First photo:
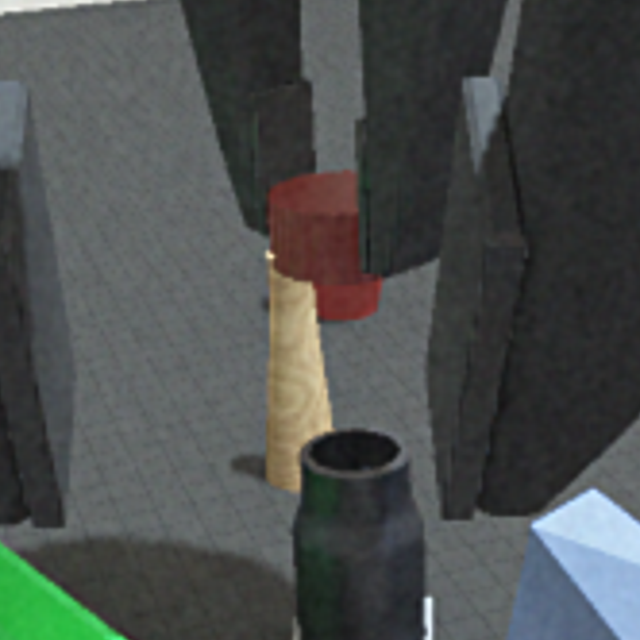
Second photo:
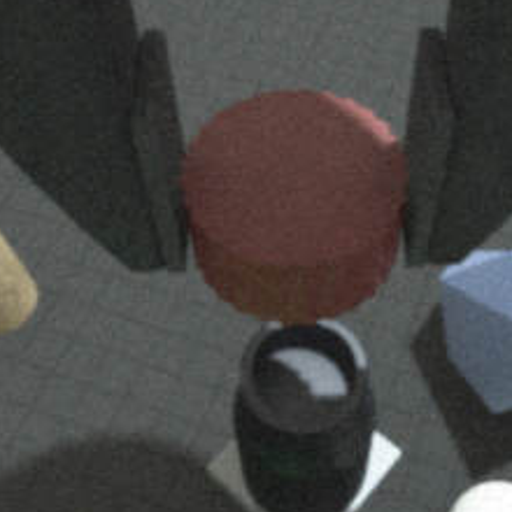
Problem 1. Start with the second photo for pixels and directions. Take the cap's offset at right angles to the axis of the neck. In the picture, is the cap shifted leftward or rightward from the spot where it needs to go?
It's shifted leftward.
